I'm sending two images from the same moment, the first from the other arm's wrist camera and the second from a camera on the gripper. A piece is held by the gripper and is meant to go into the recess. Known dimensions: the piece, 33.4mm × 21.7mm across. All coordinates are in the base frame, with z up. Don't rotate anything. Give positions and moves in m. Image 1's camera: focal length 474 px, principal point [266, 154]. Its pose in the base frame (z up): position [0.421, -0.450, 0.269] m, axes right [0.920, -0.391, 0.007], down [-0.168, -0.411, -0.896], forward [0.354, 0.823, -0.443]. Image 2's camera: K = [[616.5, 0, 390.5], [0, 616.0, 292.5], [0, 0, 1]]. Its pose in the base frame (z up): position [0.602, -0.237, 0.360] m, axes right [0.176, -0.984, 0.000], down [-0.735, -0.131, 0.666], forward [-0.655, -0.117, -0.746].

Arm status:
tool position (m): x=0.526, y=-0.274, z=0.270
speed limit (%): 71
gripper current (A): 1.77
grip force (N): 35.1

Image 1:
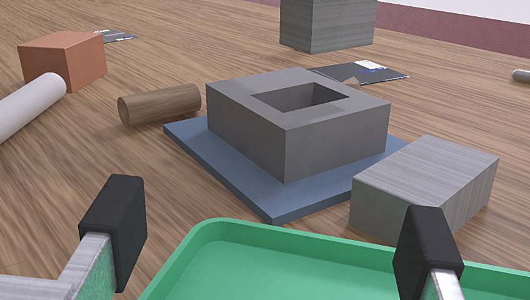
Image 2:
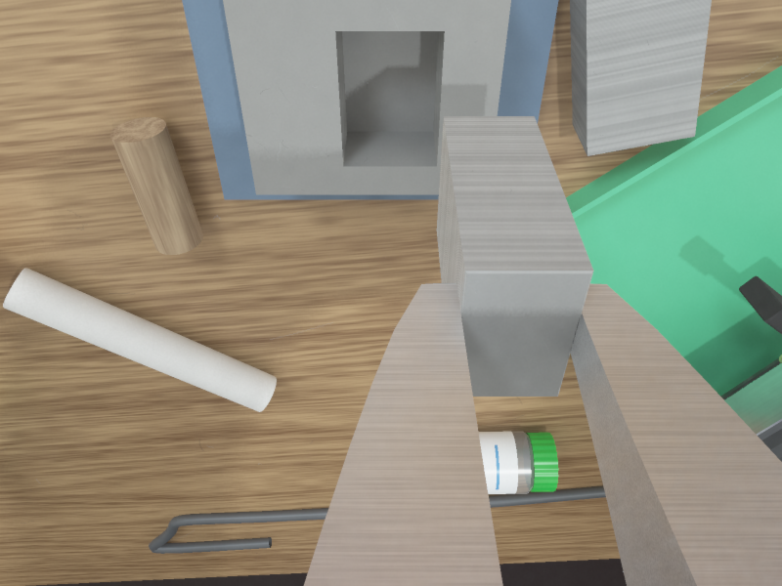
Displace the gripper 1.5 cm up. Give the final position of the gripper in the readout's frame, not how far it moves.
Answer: x=0.526, y=-0.274, z=0.285

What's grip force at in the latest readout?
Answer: 35.1 N

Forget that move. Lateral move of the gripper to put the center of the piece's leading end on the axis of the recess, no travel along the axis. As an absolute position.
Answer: x=0.527, y=-0.250, z=0.270
